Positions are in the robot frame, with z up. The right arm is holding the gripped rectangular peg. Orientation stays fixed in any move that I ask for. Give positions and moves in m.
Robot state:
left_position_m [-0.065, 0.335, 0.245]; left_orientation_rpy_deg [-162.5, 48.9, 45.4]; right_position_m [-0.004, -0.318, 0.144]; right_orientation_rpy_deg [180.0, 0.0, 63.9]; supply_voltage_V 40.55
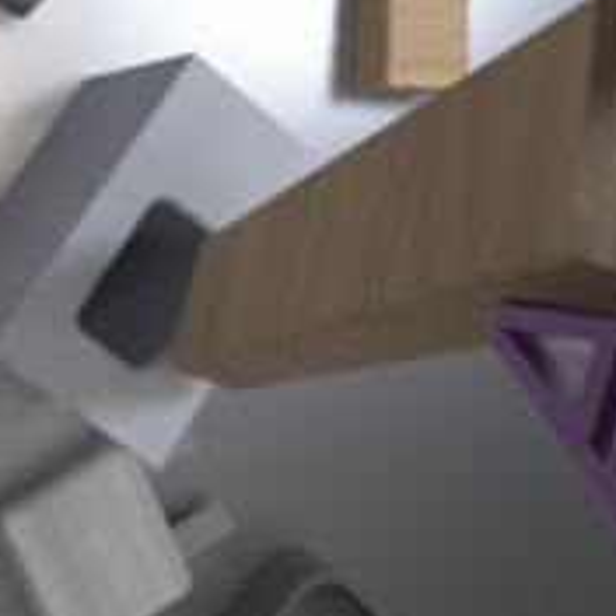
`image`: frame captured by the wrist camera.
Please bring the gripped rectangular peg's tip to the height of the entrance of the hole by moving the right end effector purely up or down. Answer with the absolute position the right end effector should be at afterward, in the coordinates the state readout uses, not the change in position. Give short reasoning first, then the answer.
Now at [-0.004, -0.318, 0.144]
Move by [0.000, 0.000, -0.005]
x: -0.004 + 0.000 = -0.004
y: -0.318 + 0.000 = -0.318
z: 0.144 - 0.005 = 0.139
Final answer: [-0.004, -0.318, 0.139]
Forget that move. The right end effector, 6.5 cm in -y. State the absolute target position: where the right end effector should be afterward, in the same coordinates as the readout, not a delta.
[-0.004, -0.383, 0.144]
